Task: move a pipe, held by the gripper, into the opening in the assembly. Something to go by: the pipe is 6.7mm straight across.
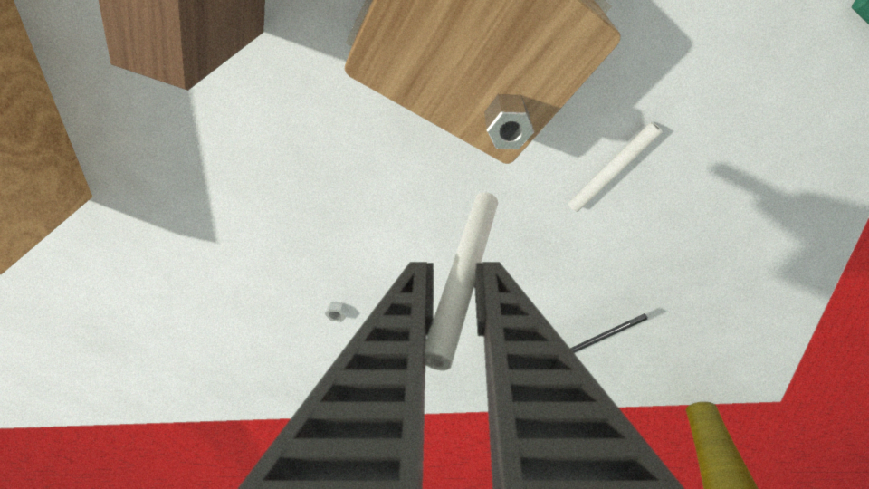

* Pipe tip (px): (486, 201)
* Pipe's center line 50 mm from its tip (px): (438, 353)
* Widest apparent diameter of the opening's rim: 23 px
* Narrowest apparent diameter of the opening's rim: 19 px
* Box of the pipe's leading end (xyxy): [475, 192, 498, 210]
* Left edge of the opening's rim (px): (499, 134)
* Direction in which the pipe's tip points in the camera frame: [0.27, -0.69, 0.67]
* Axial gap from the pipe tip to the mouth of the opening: 39 mm
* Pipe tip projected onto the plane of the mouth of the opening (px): (478, 129)
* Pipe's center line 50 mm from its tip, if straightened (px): (503, 360)
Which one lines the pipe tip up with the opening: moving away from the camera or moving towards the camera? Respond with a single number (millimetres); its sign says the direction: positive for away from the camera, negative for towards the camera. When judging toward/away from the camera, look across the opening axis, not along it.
3
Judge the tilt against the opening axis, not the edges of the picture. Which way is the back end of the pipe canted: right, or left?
It's canted left.
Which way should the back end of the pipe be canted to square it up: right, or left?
It should be canted right.
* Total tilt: 15 deg
